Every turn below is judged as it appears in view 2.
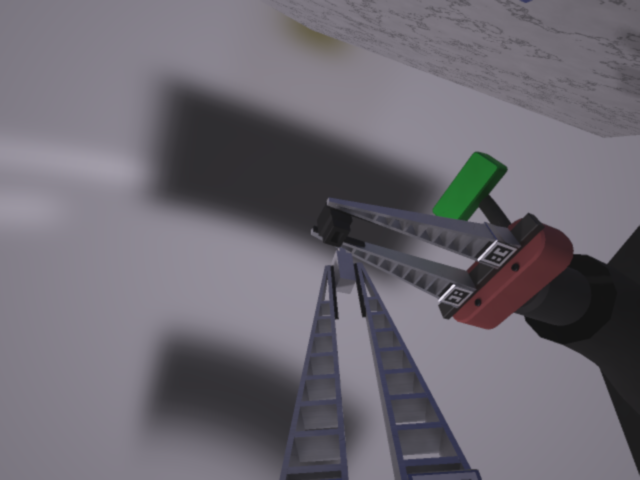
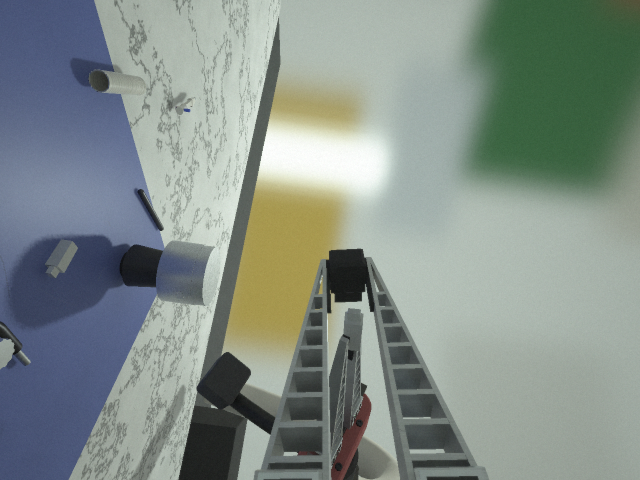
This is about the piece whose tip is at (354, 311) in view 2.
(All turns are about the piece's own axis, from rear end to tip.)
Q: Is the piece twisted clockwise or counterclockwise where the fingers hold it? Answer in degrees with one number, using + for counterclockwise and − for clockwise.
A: +21.2
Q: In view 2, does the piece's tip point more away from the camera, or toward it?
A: toward
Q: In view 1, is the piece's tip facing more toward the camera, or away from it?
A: away
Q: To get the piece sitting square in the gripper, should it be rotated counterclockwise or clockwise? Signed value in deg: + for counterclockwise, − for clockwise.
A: -21.2
